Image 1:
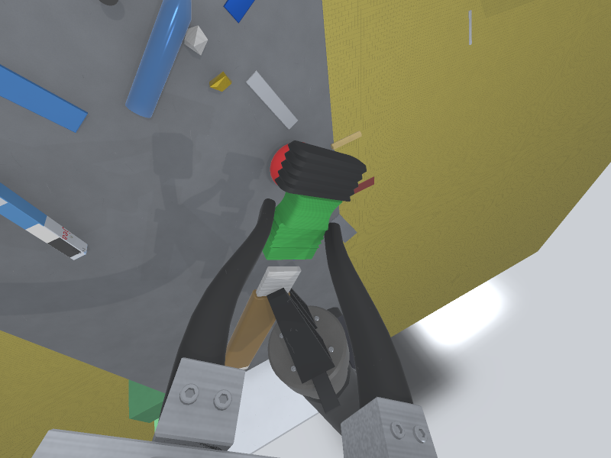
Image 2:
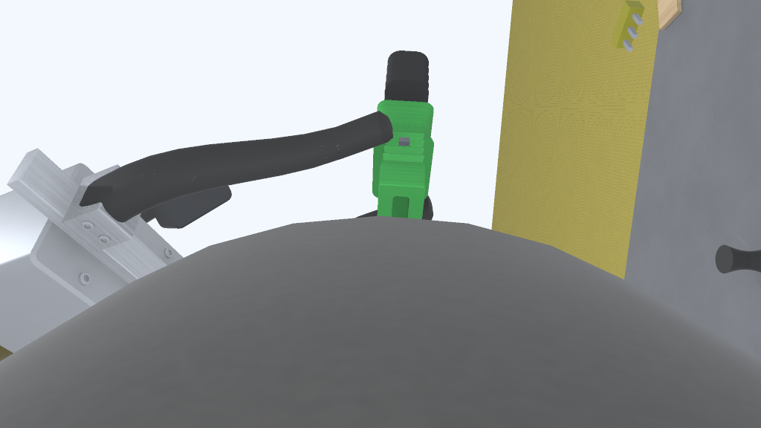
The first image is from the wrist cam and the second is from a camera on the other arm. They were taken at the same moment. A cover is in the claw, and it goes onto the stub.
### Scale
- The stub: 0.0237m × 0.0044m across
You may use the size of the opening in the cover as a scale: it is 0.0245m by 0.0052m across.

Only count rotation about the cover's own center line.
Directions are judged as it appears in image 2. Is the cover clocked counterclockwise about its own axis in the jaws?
No
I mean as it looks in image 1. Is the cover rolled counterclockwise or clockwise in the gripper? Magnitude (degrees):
Counterclockwise, 25°
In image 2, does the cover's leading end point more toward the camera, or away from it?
Toward
